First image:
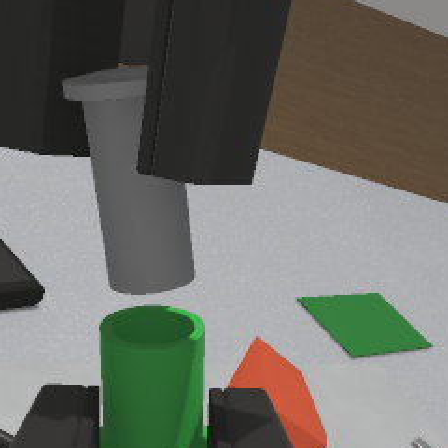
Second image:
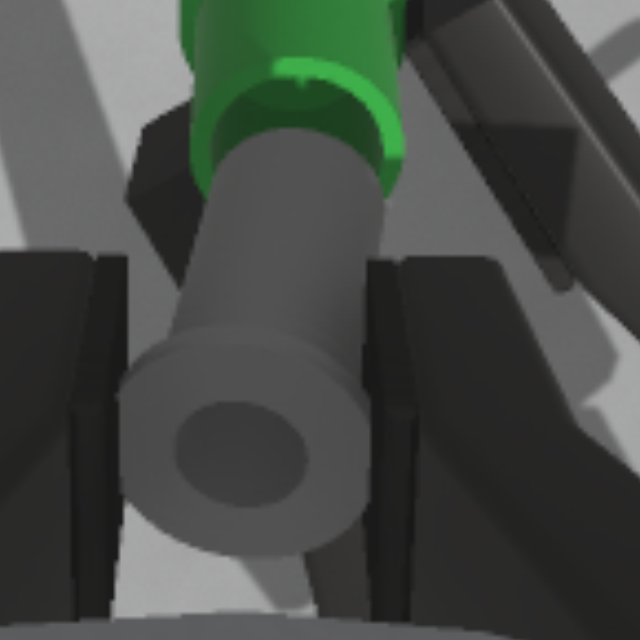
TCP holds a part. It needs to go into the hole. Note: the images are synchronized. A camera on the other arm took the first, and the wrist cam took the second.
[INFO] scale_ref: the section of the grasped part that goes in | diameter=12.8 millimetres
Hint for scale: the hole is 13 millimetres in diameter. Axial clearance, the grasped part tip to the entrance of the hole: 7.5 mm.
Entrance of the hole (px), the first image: (152, 326)
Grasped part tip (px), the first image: (152, 280)
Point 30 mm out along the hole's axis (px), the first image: (150, 125)
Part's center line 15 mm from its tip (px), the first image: (139, 178)
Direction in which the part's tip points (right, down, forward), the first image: [0.10, 0.89, 0.44]
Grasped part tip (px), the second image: (297, 205)
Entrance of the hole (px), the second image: (296, 152)
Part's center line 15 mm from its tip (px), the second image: (270, 324)
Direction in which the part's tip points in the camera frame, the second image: [0.12, -0.61, 0.79]
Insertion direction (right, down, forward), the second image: [-0.02, -0.61, 0.79]
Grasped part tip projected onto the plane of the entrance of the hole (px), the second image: (296, 151)
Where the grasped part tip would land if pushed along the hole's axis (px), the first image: (152, 326)
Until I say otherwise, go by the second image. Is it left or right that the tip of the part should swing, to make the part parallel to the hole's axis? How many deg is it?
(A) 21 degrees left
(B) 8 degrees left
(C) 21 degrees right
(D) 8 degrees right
B
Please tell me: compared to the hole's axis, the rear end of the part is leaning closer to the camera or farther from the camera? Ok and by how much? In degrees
0 degrees
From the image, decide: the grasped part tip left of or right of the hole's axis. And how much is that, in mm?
0.0 mm
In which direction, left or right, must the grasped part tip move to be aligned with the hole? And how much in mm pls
0.0 mm
